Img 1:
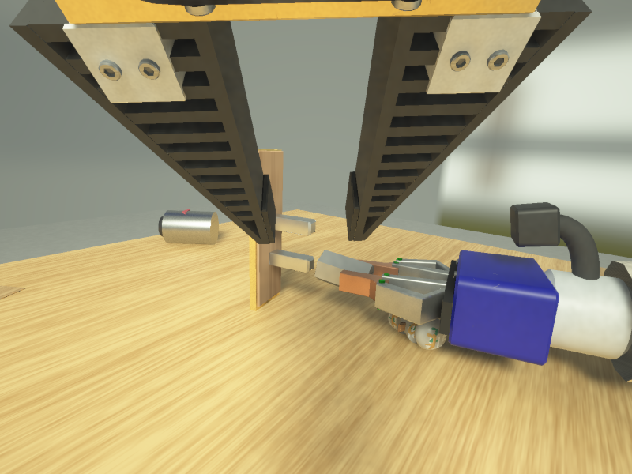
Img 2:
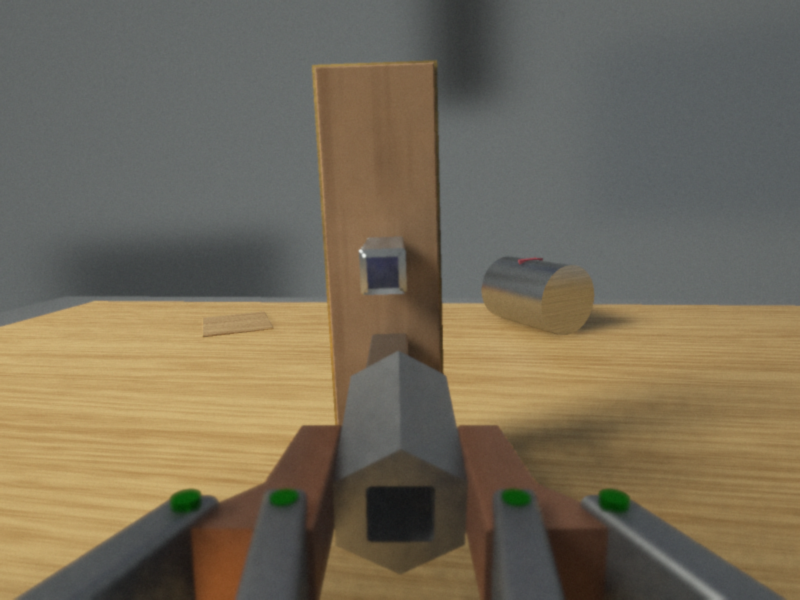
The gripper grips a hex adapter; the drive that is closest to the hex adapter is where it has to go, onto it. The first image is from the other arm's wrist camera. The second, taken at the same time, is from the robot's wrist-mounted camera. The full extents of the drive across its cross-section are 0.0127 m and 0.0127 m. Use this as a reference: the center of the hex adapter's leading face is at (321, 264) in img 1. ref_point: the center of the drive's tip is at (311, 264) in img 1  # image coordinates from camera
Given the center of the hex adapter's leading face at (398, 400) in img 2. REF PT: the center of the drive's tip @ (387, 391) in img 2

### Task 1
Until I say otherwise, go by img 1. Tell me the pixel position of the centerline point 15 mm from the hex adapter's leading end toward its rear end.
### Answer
(337, 269)
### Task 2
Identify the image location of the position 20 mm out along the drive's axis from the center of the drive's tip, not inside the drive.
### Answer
(332, 269)
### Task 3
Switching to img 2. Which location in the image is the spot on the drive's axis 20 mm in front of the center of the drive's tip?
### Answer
(386, 421)
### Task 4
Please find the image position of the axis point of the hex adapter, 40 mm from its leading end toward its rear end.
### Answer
(400, 500)
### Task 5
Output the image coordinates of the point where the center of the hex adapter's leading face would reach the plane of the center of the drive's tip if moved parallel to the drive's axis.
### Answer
(398, 388)
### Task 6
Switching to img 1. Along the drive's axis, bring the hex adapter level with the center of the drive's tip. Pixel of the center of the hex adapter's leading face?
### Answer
(313, 263)
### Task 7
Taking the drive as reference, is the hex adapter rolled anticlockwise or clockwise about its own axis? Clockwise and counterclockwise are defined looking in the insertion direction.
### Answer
clockwise
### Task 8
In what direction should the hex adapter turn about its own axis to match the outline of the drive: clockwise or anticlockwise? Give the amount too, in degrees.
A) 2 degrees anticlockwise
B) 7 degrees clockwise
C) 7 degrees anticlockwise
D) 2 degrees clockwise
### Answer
A
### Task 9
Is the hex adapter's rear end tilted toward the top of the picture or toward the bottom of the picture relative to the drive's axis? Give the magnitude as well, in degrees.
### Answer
down, 7 degrees
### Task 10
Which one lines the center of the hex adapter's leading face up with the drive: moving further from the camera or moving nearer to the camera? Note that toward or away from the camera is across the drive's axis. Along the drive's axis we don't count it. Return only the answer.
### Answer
nearer
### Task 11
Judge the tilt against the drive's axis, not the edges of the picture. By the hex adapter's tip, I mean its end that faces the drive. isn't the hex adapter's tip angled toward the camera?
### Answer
yes
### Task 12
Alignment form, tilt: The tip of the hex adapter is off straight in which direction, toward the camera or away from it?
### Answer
The tip is off straight by 3° toward the camera.
